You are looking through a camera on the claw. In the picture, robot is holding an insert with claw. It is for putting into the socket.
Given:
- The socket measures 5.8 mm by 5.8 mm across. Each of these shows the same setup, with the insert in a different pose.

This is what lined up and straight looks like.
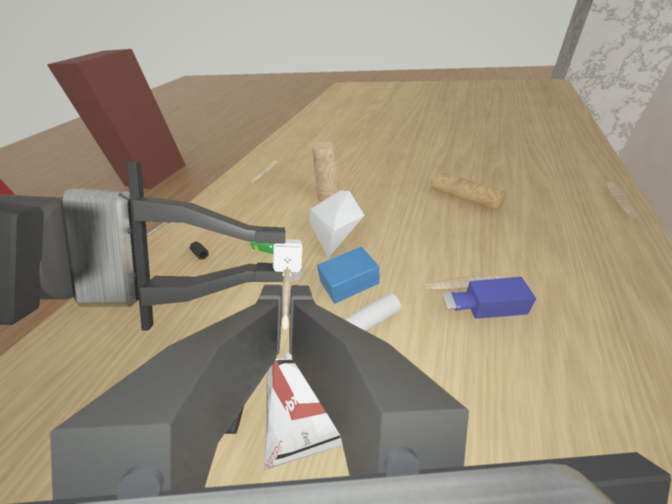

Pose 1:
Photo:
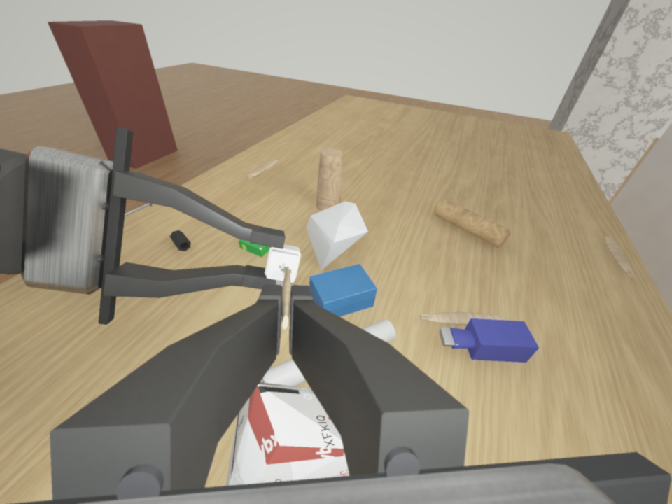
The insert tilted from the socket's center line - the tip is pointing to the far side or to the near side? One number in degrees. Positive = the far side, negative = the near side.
-1

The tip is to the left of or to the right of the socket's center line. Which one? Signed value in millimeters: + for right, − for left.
2.8
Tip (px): (287, 270)
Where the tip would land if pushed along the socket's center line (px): (287, 269)
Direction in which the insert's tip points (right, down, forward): [-0.14, -0.25, 0.96]

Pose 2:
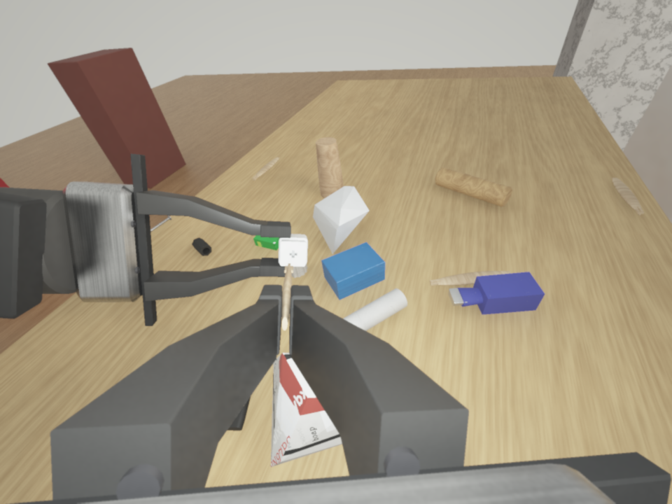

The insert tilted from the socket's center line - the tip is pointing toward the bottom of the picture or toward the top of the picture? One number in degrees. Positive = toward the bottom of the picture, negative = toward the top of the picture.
-2

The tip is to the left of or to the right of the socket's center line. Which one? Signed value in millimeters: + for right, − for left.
-3.0
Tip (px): (289, 266)
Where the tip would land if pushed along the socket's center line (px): (289, 257)
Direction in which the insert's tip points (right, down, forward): [-0.12, -0.28, 0.95]

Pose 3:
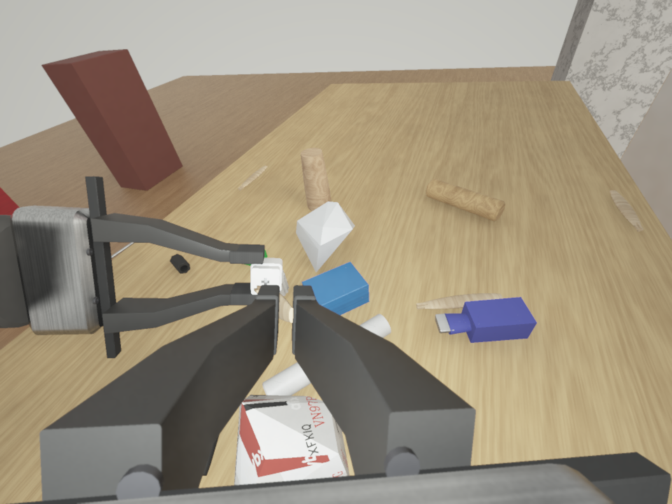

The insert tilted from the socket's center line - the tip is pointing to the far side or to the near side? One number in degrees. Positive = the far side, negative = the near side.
16

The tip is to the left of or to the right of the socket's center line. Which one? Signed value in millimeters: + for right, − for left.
-3.7
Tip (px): (257, 289)
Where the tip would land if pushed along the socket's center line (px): (259, 283)
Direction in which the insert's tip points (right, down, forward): [-0.43, -0.04, 0.90]

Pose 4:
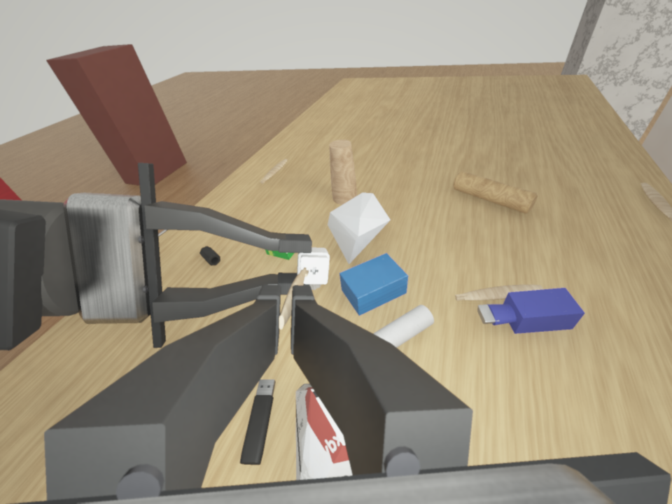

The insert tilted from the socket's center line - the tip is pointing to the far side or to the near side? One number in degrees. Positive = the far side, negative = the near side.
3

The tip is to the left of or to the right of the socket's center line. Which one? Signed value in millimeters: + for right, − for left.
-6.2
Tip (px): (305, 270)
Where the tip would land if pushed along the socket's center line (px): (304, 269)
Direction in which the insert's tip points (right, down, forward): [0.04, -0.24, 0.97]
